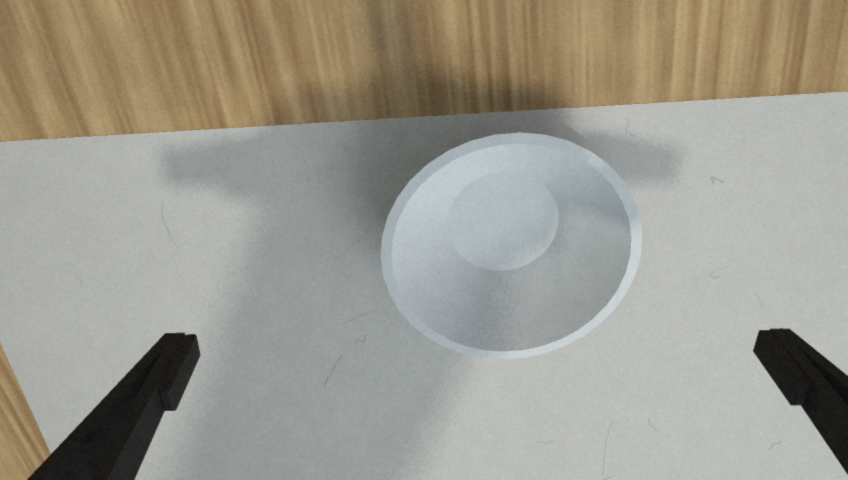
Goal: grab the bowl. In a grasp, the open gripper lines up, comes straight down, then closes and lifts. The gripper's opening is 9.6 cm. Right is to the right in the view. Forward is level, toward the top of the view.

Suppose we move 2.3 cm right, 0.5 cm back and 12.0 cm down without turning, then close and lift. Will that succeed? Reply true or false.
false

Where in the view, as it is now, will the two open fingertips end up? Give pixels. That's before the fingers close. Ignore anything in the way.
[374, 132] and [662, 130]

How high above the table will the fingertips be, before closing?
0.5 cm
